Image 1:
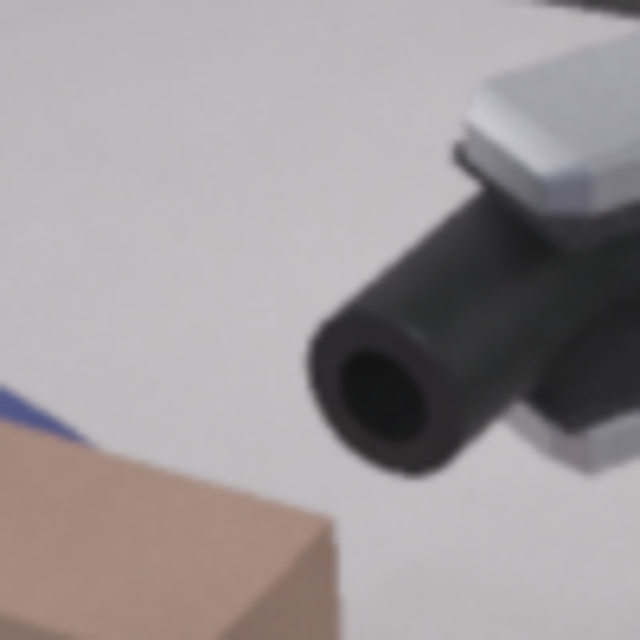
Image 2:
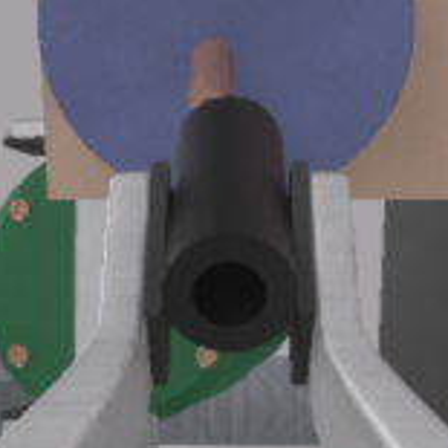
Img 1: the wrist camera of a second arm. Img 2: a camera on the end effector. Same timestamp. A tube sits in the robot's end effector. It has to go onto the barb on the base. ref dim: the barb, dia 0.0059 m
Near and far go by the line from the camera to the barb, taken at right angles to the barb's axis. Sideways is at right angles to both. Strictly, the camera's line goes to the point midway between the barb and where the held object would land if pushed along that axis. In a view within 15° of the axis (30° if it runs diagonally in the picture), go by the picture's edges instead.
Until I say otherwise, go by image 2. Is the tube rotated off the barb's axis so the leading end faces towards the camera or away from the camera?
Towards
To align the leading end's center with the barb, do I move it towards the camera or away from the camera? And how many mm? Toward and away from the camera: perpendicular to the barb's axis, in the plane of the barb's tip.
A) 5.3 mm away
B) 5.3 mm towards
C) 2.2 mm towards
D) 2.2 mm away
D
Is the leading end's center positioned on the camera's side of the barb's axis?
Yes
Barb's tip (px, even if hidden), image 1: (243, 538)
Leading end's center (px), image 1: (382, 397)
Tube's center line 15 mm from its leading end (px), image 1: (511, 282)
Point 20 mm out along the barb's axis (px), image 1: (418, 363)
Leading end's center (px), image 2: (229, 144)
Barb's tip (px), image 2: (210, 108)
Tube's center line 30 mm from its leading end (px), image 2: (229, 277)
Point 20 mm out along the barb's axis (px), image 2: (207, 164)
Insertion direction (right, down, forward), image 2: [0.00, -0.36, 0.93]
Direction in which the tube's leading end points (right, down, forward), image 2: [0.00, -0.41, 0.91]
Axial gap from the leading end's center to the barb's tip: 19.2 mm
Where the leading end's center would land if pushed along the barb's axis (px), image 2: (229, 92)
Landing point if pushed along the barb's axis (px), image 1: (214, 564)
